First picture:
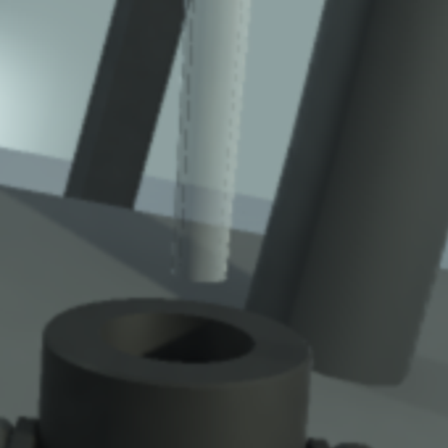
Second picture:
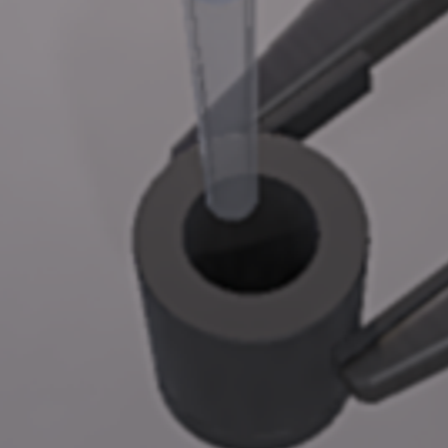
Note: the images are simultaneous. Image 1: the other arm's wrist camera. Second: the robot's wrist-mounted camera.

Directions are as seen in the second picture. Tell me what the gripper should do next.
It's lined up and straight, so push it straight in.
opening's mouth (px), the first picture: [176, 336]
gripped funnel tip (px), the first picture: [198, 274]
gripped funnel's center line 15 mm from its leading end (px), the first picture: [208, 135]
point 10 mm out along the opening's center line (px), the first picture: [182, 244]
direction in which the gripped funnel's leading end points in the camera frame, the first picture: [-0.06, 0.99, 0.09]
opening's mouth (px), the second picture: [250, 234]
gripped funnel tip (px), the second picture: [231, 197]
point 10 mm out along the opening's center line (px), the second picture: [249, 188]
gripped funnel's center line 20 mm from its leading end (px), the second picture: [225, 91]
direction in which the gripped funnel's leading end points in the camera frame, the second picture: [0.01, 0.33, 0.95]
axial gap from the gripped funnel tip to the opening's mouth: 6.6 mm
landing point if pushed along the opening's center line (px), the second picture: [233, 227]
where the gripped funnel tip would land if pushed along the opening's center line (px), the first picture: [194, 334]
